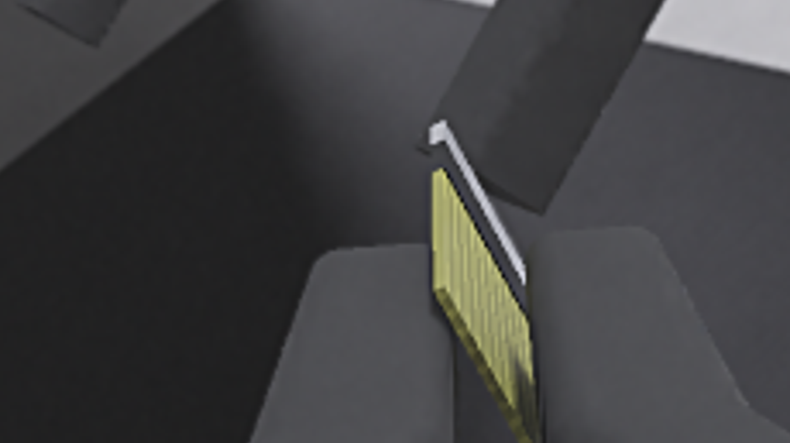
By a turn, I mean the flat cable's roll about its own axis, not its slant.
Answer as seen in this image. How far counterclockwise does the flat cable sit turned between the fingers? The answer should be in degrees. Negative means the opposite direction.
23
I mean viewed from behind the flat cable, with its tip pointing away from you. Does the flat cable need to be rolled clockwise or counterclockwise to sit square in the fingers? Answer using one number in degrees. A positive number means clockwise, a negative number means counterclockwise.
23
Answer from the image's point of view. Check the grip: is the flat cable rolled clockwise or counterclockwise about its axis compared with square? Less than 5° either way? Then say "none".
counterclockwise
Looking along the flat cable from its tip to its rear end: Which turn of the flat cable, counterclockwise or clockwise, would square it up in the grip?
counterclockwise
